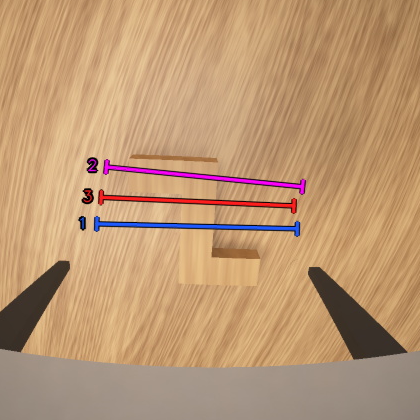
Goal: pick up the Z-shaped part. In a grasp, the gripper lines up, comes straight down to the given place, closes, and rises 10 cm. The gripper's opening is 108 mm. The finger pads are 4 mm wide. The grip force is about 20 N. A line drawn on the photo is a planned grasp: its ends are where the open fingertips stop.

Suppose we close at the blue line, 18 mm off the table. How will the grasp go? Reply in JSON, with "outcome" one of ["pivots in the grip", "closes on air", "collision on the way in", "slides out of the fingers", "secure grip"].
{"outcome": "closes on air"}
